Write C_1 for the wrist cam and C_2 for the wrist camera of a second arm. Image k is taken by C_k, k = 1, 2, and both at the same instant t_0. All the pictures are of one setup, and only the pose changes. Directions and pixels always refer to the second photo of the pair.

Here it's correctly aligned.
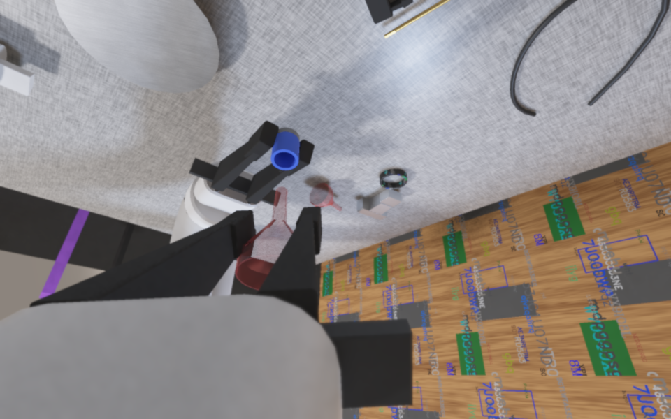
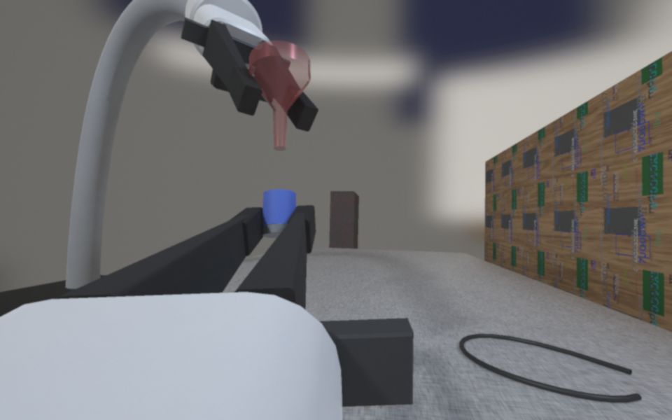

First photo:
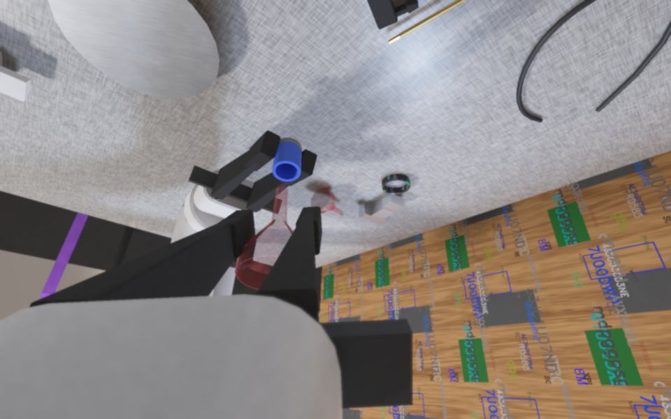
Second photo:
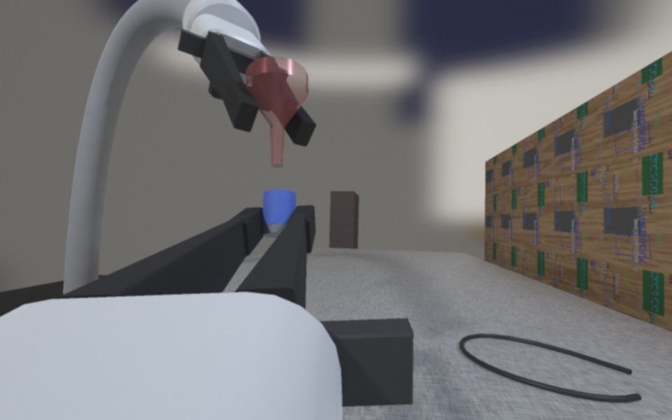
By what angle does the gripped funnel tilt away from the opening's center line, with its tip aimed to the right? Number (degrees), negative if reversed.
0.1
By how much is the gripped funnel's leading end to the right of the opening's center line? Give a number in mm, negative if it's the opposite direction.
-2
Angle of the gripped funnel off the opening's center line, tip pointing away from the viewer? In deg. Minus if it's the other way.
0.1
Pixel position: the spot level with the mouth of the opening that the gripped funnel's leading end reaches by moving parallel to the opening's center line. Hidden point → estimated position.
(277, 193)

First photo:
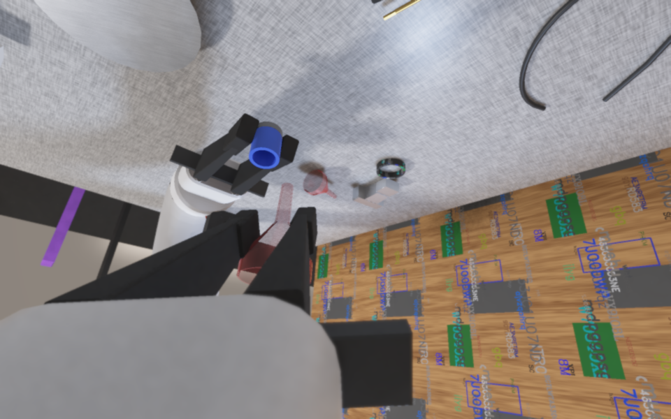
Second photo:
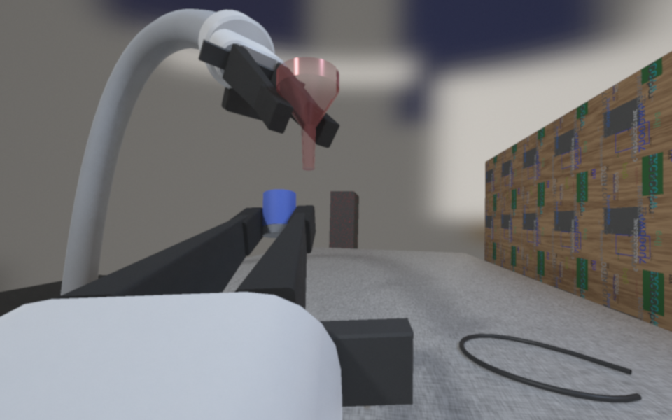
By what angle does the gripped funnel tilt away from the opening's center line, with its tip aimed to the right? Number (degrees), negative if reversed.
-0.4
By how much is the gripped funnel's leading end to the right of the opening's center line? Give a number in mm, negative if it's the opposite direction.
17
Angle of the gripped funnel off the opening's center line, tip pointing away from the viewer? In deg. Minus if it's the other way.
6.6
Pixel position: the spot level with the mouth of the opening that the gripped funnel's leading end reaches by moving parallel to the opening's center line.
(309, 194)
